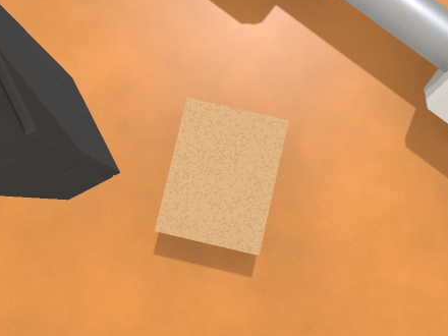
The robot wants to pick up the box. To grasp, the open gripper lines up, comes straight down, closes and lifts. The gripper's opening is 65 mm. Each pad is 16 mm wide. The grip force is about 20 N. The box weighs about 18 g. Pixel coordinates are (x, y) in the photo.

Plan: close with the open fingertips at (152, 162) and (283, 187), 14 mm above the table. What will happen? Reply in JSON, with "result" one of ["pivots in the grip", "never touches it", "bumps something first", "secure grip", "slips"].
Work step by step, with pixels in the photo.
Way in: clear.
The fingers overlap it by 8 mm from their tips.
Width at the pads: 50 mm
Once gripped, the pads press on it head-on.
Weight: about 18 g
Center of mass: (222, 176), 0 mm horizontally from the middle of where it's gripped
The pads can hold that.
Answer: {"result": "secure grip"}
